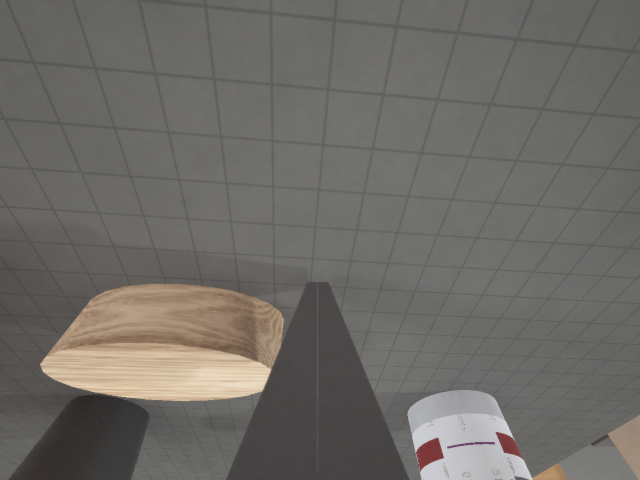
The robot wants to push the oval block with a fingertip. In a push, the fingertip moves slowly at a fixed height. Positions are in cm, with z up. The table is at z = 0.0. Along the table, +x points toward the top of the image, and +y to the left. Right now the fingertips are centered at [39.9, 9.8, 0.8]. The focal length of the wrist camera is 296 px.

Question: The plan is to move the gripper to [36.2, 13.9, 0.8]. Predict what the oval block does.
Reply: It slides, and turns clockwise by about 25° (seen from above).

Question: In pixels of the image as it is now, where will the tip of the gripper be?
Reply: [238, 339]
